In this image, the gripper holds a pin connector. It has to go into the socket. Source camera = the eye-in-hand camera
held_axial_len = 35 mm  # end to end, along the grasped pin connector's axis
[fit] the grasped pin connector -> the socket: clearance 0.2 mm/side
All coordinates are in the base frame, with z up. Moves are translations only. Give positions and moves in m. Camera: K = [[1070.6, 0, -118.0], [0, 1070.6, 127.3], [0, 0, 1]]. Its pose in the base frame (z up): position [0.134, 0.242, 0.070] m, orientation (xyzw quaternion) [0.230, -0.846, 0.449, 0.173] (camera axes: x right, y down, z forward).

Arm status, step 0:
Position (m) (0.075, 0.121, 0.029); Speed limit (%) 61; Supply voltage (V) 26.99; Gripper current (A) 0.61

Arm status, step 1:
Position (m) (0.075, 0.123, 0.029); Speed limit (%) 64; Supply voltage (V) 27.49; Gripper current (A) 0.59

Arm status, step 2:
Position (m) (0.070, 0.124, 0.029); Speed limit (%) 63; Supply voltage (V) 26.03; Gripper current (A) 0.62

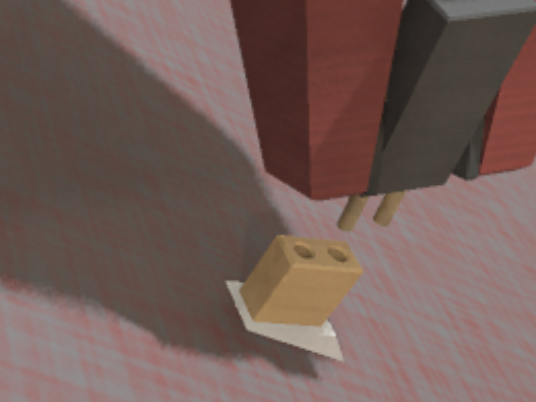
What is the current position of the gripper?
(0.070, 0.124, 0.029)
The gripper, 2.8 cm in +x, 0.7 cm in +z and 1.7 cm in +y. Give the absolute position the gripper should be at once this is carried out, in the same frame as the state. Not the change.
(0.098, 0.141, 0.036)
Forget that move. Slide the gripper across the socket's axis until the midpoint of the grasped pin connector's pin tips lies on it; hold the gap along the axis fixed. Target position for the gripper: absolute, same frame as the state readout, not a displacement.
(0.072, 0.123, 0.029)
